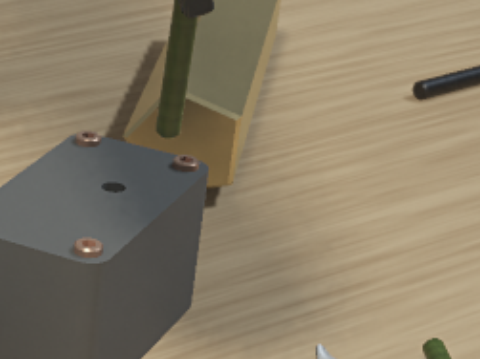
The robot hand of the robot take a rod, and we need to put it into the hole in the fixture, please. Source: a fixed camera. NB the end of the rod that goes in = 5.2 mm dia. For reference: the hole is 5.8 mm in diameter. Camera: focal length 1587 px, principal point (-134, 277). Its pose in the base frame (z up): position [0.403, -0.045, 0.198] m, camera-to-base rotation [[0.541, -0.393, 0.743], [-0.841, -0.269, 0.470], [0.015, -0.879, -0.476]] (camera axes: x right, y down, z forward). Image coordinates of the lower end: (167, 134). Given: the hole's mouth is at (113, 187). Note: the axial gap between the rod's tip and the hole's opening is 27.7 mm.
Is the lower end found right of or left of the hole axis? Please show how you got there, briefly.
Lower end at (167, 134), hole at (113, 187)
Gap along the axis ≈ 27.7 mm
Pushed straight in, it lands at (153, 250)
Its miss has a component of 46.7 px right
Scale that way ≈ 4.44 px/mm
Offset = 46.7 / 4.44 = 10.5 mm
Answer: Right
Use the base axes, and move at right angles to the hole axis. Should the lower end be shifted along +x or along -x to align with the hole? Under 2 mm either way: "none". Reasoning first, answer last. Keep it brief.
Move right ≈ -10.5 mm, along [0.37, -0.93, 0.00]
Move farther from the camera ≈ 31.2 mm, along [0.93, 0.37, 0.00]
x: -10.5 × 0.37 + 31.2 × 0.93 = 25.1 mm
Answer: +x
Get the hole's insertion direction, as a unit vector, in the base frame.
[0.00, 0.00, -1.00]
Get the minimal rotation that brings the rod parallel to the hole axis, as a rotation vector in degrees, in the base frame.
[-4, 6, 0]
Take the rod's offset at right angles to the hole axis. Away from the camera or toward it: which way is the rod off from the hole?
toward
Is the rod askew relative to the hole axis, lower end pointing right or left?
Left
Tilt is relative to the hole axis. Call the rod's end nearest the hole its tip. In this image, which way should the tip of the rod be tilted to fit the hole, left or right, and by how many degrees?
Right, 2 degrees
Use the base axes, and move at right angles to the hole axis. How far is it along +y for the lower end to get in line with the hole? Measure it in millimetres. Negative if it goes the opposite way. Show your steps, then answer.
Move right ≈ -10.5 mm, along [0.37, -0.93, 0.00]
Move farther from the camera ≈ 31.2 mm, along [0.93, 0.37, 0.00]
y: -10.5 × -0.93 + 31.2 × 0.37 = 21.3 mm
Answer: 21.3
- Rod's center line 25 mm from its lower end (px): (183, 27)
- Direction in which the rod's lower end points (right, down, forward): [-0.02, 0.82, 0.58]
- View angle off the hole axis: 65 degrees
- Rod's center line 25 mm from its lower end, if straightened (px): (180, 21)
